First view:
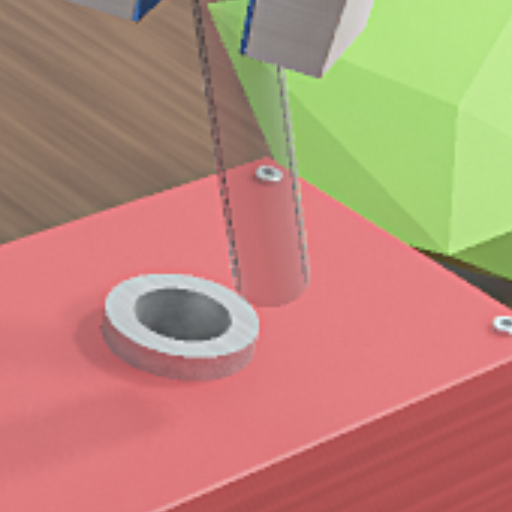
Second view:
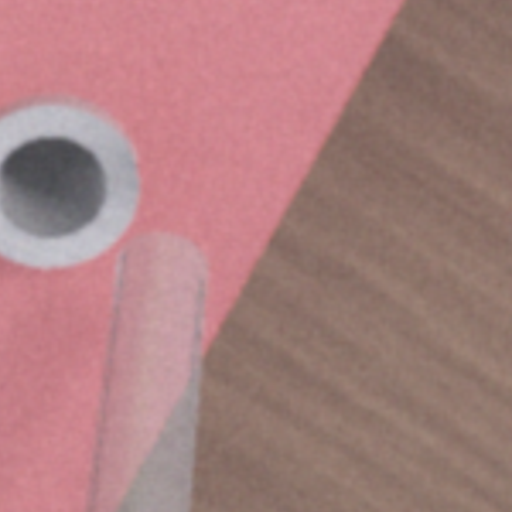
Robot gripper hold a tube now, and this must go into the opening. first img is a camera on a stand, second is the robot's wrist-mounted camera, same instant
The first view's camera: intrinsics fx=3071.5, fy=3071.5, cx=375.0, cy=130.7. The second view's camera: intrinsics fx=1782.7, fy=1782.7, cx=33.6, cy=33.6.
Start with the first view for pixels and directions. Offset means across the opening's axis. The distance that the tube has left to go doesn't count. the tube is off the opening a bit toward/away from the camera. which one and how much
toward, 7.1 mm
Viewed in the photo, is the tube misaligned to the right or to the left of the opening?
Right
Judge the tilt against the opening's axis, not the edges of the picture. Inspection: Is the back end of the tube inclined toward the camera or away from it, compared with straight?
The back end is inclined 17° toward the camera.
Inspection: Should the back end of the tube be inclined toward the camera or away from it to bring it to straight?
The back end should be inclined 17° away from the camera.
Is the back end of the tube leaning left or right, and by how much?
Left, 13°
